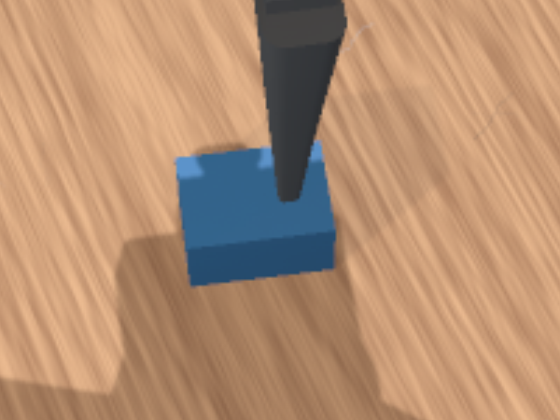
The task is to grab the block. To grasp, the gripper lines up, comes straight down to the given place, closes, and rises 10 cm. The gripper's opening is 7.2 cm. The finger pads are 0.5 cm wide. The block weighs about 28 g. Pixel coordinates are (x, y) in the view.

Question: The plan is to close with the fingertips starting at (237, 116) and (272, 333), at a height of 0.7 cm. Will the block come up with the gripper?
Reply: Yes.
